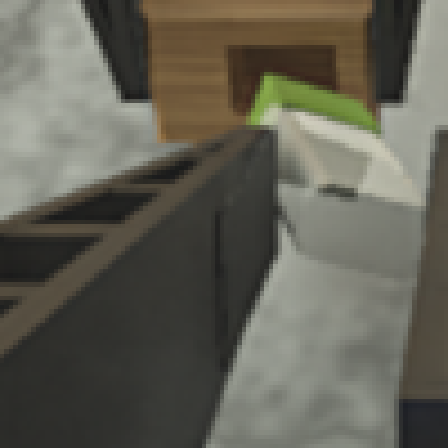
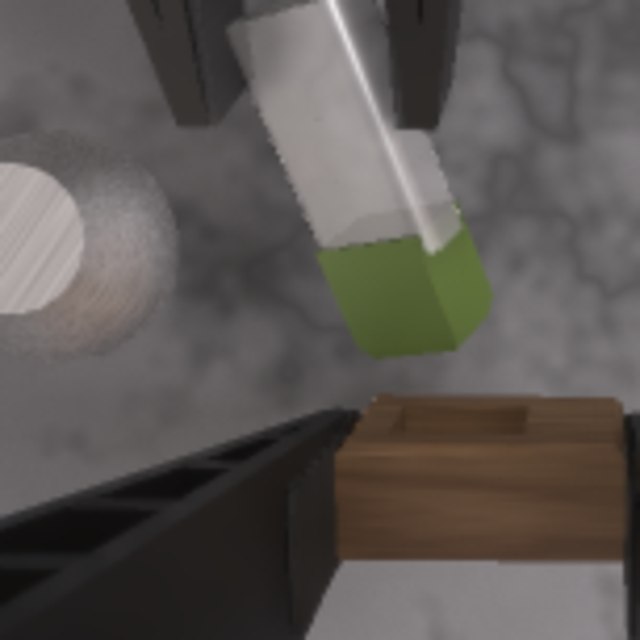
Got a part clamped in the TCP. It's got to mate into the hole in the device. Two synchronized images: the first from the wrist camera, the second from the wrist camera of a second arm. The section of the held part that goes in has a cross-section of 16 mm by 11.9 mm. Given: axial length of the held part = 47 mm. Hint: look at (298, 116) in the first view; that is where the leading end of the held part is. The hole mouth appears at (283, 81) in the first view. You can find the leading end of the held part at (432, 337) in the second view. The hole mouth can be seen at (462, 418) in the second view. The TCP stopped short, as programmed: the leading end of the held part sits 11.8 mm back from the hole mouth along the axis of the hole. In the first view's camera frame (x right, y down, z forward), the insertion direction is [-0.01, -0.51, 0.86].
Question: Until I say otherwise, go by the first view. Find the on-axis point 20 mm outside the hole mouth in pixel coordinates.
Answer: (266, 146)

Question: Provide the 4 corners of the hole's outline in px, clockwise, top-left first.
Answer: (225, 44), (335, 45), (339, 117), (232, 116)

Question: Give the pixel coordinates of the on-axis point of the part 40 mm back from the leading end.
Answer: (355, 211)

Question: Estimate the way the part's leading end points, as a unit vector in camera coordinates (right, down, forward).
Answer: [-0.33, -0.30, 0.90]

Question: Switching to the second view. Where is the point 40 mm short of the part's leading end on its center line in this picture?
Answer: (317, 59)

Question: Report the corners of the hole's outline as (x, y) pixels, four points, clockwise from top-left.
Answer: (405, 404), (529, 405), (523, 433), (388, 432)

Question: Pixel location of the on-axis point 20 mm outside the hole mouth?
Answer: (460, 278)

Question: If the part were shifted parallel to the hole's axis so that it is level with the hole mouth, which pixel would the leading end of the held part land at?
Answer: (434, 418)

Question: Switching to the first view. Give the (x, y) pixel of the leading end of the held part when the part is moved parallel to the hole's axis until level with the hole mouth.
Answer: (306, 79)

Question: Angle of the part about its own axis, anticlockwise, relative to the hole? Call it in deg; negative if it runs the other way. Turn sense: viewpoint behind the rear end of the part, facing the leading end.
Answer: -24

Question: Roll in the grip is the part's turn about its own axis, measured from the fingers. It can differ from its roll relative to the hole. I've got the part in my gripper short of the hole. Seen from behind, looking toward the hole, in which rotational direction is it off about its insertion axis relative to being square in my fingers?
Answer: Clockwise

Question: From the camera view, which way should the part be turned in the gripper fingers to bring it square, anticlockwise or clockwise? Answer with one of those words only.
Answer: anticlockwise

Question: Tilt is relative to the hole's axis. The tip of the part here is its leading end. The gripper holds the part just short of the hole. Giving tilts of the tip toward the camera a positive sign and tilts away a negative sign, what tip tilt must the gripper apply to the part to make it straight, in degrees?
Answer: +17°

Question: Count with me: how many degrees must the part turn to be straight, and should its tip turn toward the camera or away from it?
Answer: 17 degrees, toward the camera.

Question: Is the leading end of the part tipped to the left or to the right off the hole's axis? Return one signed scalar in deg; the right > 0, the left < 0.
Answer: -14

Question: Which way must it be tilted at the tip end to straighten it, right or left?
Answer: right
